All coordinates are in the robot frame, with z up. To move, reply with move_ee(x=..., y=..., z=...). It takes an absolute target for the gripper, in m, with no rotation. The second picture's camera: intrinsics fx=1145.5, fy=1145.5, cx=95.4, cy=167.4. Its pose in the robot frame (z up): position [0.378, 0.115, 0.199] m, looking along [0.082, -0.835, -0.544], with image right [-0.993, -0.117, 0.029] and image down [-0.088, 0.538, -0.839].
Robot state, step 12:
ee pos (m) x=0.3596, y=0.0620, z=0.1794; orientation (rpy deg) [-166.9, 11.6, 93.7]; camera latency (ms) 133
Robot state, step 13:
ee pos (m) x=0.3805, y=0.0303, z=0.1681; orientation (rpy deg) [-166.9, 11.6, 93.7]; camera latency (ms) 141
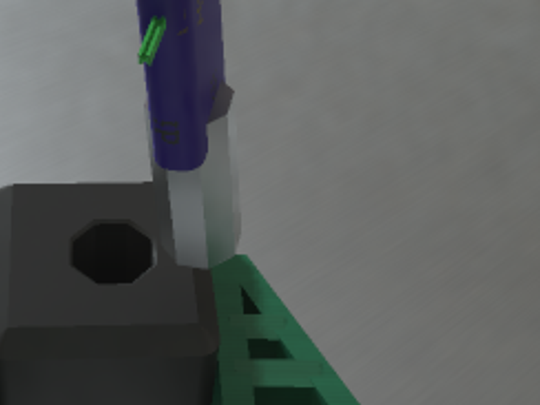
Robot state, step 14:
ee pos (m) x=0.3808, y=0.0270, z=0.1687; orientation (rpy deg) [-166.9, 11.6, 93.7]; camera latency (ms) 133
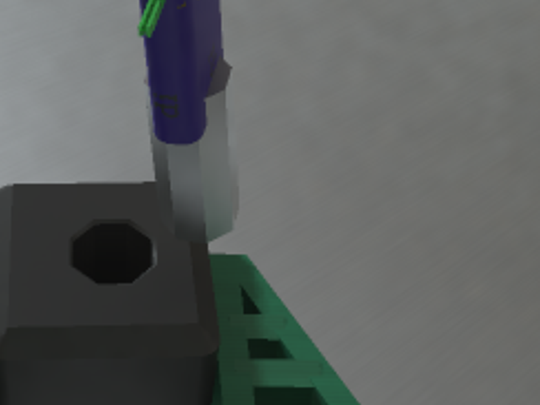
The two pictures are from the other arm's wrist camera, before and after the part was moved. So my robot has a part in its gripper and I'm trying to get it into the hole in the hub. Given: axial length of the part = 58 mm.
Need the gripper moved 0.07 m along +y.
move_ee(x=0.3808, y=0.0970, z=0.1687)
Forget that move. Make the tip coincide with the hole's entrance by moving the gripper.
move_ee(x=0.3897, y=0.0242, z=0.1611)
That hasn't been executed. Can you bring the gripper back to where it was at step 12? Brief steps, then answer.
Now at x=0.3808, y=0.0270, z=0.1687
Move by x=-0.0212, y=0.0350, z=0.0107
x: 0.3808 - 0.0212 = 0.3596
y: 0.0270 + 0.0350 = 0.0620
z: 0.1687 + 0.0107 = 0.1794
Answer: move_ee(x=0.3596, y=0.0620, z=0.1794)
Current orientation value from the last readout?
[-166.9, 11.6, 93.7]
